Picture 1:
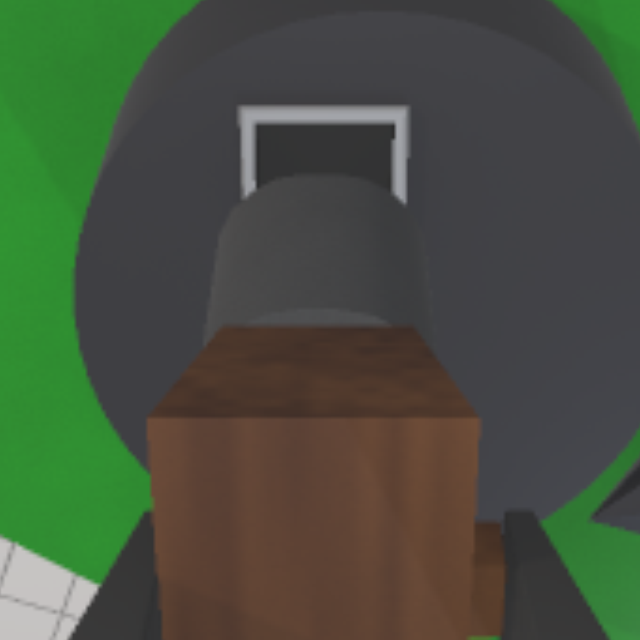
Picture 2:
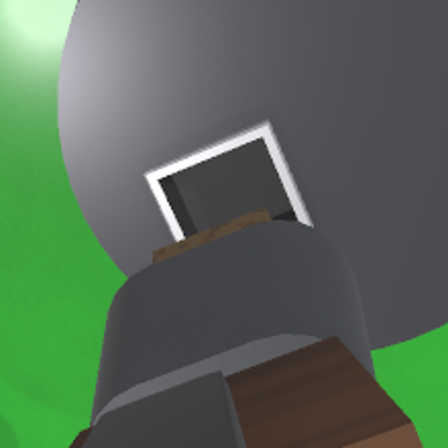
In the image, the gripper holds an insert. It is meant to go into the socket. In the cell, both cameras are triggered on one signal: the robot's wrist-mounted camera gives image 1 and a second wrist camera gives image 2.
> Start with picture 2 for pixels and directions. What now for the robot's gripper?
It's lined up and straight, so guide it straight in.
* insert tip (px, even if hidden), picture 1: (322, 273)
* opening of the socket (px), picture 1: (324, 189)
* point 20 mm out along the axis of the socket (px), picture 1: (323, 246)
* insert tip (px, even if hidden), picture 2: (232, 277)
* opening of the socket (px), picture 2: (231, 208)
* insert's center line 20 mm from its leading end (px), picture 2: (233, 337)
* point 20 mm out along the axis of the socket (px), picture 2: (232, 255)
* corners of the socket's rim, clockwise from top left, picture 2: (157, 179), (262, 136), (304, 235), (202, 275)
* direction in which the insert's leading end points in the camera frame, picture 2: [0.00, -0.52, 0.85]
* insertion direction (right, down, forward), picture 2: [0.00, -0.52, 0.85]
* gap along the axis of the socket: 28 mm
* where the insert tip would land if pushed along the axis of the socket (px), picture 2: (231, 208)
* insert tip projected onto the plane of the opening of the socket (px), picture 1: (324, 189)
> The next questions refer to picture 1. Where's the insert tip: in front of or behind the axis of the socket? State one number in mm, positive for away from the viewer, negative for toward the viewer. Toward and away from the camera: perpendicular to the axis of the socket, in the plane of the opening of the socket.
0
